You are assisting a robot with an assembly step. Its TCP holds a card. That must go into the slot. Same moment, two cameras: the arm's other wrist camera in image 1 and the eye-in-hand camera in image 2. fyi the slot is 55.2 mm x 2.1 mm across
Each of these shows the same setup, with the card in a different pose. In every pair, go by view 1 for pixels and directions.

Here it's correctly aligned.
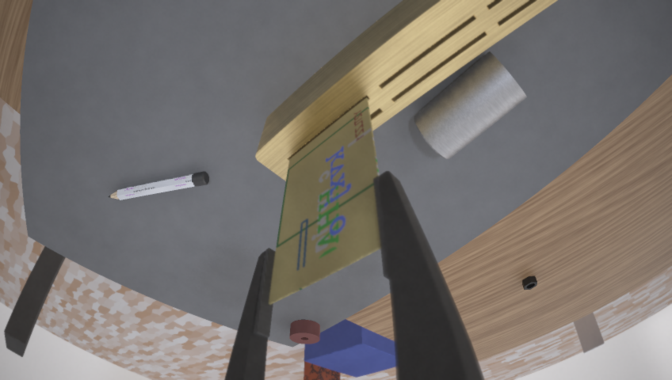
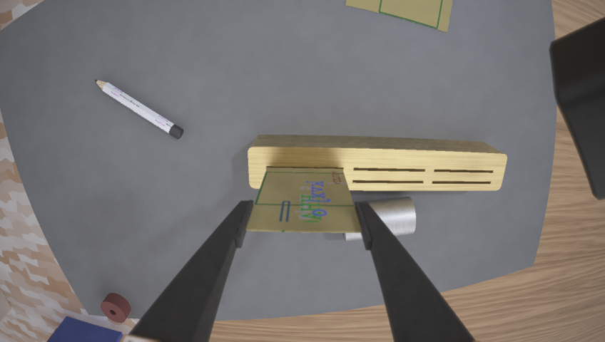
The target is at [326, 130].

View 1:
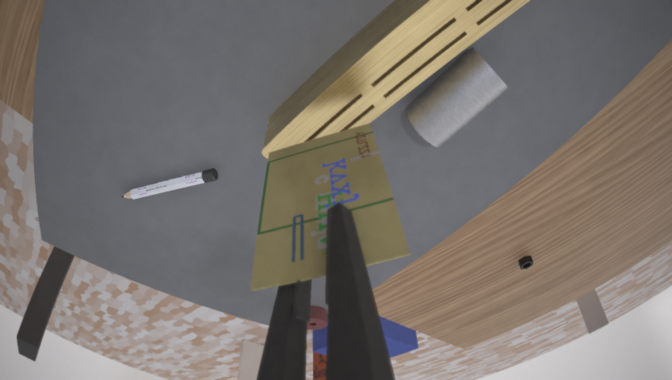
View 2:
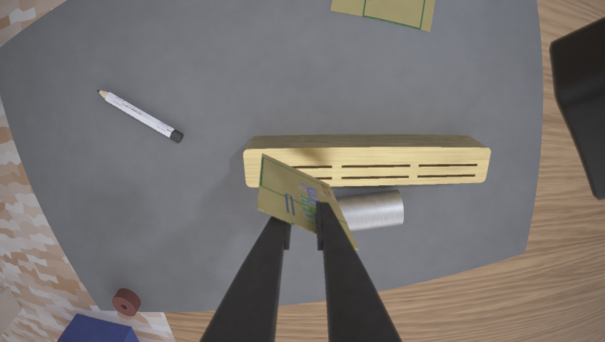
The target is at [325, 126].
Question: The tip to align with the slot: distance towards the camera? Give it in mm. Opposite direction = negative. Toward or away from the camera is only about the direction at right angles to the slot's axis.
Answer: -4

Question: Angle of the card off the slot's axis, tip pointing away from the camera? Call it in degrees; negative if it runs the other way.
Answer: 6

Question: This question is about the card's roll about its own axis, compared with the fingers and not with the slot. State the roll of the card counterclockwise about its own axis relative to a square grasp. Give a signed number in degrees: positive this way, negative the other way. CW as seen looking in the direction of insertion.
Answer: -27

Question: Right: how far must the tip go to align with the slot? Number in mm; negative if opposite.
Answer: 3

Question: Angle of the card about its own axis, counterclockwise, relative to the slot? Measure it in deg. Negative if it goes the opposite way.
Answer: -29
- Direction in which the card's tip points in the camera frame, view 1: [-0.07, -0.62, 0.78]

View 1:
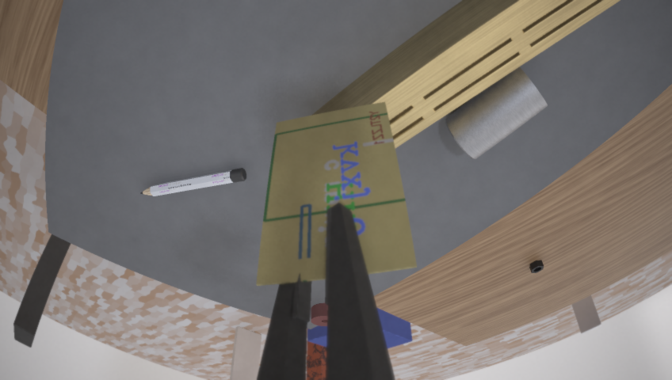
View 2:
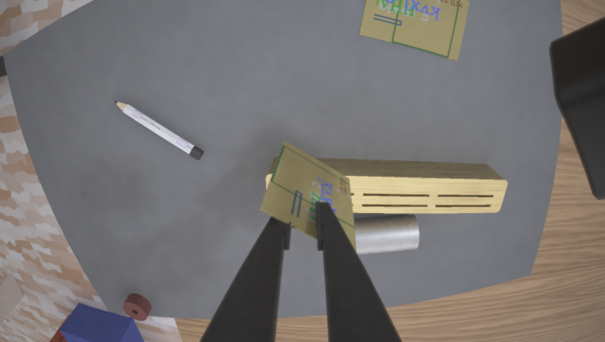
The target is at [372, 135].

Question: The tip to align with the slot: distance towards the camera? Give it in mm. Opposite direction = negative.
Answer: -24

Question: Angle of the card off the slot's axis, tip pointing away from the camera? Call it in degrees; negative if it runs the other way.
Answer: -4

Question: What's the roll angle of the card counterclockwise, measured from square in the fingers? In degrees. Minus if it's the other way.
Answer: -31

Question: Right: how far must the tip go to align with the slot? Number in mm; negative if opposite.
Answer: 21

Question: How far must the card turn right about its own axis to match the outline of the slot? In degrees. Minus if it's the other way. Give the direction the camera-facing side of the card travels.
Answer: -31
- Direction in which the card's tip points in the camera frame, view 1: [-0.03, -0.77, 0.64]

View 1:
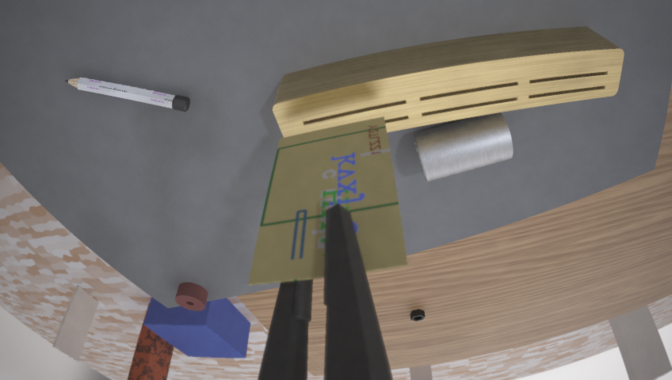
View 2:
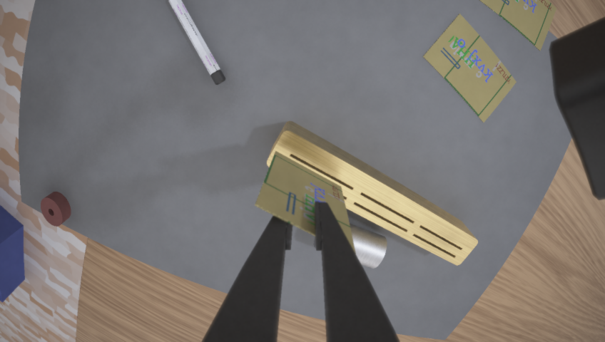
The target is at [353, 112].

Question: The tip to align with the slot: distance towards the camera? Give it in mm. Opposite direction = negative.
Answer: 2

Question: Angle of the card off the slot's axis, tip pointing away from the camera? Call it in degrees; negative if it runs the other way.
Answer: 0

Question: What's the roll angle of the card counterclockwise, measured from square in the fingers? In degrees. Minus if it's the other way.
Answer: -29

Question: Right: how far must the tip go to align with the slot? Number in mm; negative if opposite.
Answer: 12

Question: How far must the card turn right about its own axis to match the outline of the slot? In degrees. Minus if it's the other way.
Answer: 0
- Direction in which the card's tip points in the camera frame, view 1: [0.02, -0.69, 0.73]

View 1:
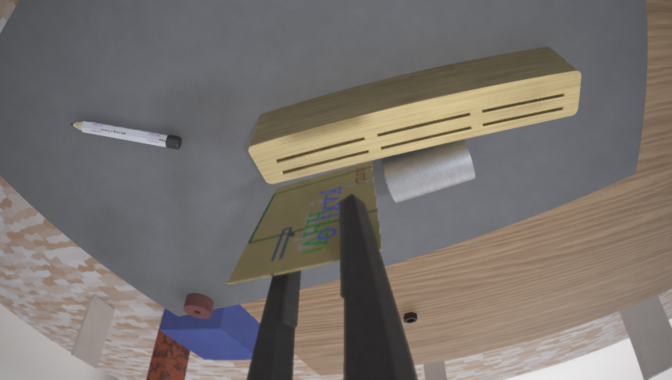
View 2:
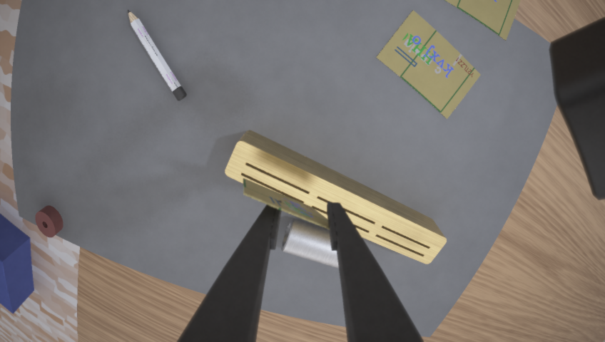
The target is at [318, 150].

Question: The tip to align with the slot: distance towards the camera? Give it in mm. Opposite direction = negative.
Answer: 0

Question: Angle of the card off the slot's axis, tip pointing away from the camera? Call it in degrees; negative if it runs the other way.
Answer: 20

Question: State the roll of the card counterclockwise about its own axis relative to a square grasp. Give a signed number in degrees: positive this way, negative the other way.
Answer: -23

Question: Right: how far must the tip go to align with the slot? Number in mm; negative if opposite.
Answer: -3

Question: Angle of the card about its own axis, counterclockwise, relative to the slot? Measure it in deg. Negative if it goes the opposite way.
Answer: 1
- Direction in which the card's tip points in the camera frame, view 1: [0.05, -0.39, 0.92]
